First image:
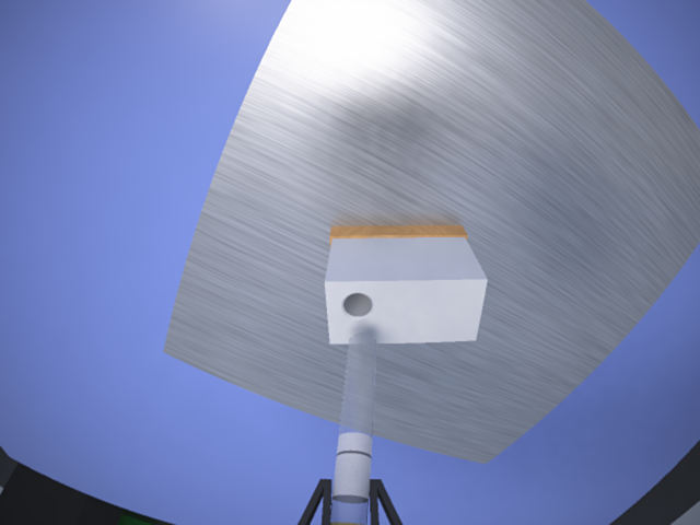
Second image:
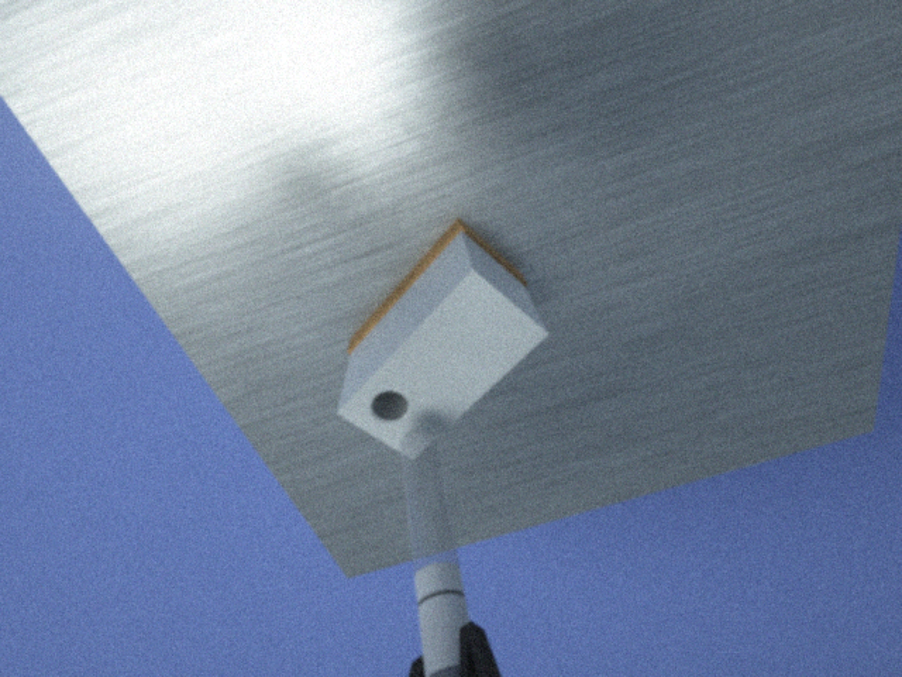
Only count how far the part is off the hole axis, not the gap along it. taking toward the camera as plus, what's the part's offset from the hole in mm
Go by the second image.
-4.5 mm
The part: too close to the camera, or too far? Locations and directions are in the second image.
Too far
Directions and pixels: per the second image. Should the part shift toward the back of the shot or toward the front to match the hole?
Toward the front
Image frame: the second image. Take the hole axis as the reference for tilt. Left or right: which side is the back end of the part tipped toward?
Right
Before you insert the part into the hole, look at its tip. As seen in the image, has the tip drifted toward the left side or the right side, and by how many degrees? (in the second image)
The left side, 6.9 degrees
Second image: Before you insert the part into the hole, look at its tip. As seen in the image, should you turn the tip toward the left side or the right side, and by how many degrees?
The right side, 6.9 degrees
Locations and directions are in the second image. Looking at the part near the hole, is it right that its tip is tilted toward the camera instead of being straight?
Yes
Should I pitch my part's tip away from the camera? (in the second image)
Yes.
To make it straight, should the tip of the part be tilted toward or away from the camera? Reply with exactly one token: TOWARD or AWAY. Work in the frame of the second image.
AWAY
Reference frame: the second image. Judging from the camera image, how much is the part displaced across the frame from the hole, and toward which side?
9.0 mm toward the right
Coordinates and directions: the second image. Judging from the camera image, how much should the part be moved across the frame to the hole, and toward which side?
9.0 mm toward the left
